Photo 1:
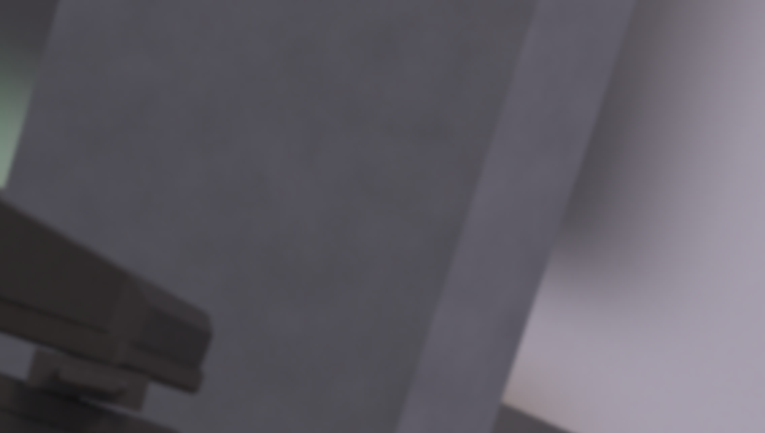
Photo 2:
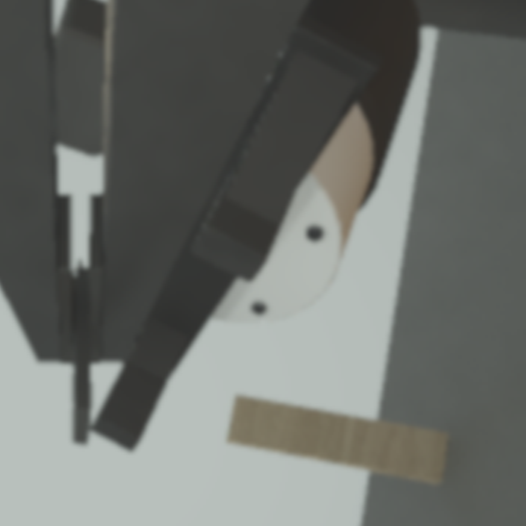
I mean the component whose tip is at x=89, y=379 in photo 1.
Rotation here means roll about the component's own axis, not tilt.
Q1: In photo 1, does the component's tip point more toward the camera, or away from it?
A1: toward
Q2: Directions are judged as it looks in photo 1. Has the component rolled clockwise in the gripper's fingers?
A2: no
